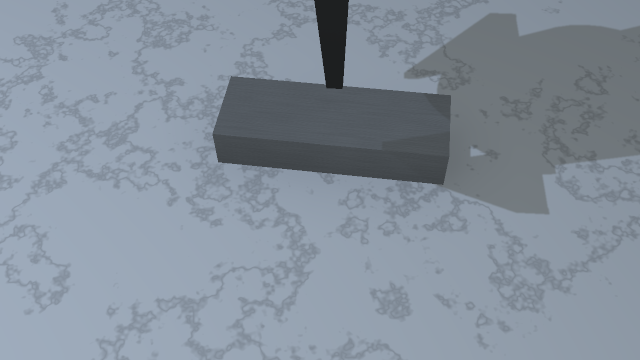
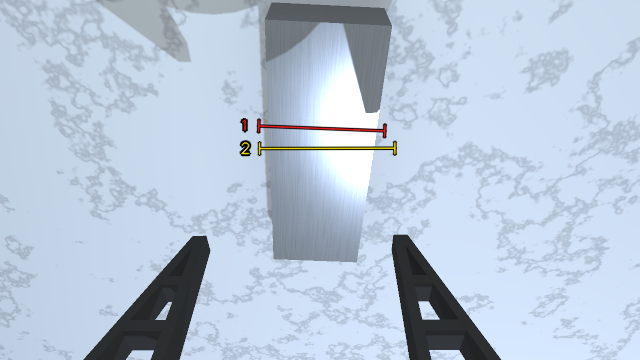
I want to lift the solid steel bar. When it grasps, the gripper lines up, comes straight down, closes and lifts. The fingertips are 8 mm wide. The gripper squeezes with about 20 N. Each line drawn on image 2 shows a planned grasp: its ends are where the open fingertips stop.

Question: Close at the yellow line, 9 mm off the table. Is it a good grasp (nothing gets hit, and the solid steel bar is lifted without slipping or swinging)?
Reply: Yes
